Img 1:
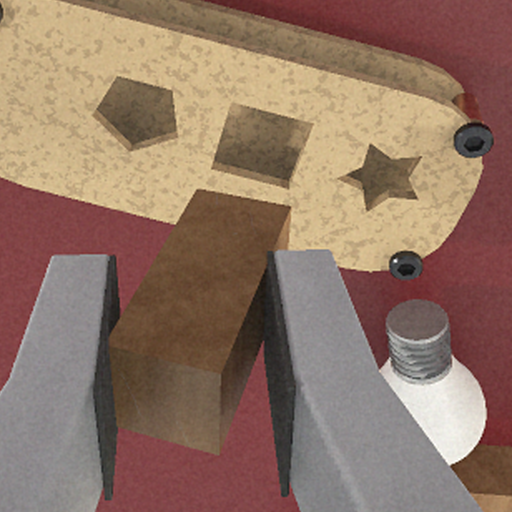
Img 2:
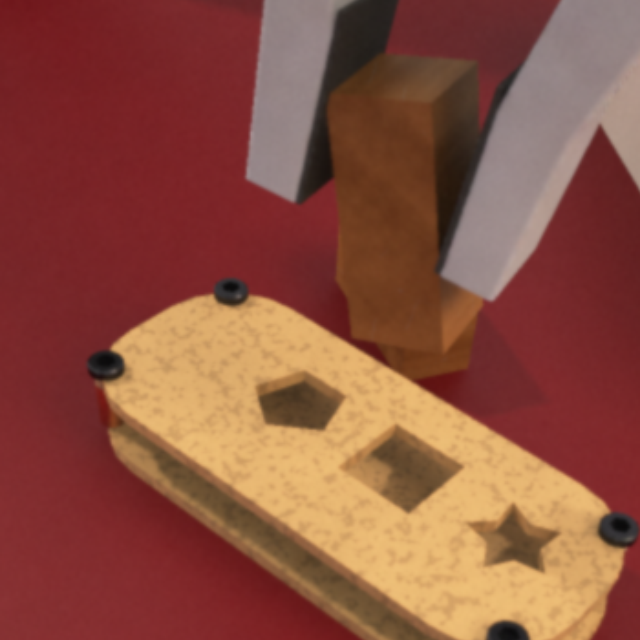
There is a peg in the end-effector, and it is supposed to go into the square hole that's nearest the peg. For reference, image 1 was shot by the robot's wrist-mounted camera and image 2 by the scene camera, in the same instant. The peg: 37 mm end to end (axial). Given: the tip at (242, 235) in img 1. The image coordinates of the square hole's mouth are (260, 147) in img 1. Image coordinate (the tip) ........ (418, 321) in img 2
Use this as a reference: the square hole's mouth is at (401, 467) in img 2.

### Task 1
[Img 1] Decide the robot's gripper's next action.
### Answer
Swing the peg's back end 12 degrees right, pivoting on its tip. Turn it 14 degrees clockwise, as seen from its back end. Move the peg 2 mm right and 2 mm away from the camera. Then push it straight in.
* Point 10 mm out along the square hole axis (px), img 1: (257, 177)
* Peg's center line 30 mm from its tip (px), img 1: (181, 362)
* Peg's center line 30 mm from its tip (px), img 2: (406, 130)
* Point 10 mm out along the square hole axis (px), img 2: (407, 424)
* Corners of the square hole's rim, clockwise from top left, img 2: (337, 467), (395, 423), (465, 467), (408, 514)
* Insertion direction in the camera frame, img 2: [-0.08, 0.63, 0.77]
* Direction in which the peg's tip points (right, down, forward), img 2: [0.09, 0.73, 0.68]
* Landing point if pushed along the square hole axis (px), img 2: (399, 457)
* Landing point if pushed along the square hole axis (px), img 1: (253, 137)

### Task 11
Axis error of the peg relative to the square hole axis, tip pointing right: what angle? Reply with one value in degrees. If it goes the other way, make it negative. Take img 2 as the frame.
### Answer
+10

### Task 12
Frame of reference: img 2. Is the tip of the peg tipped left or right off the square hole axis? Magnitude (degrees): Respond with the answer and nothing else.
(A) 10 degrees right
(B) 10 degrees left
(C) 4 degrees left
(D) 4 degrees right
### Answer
A
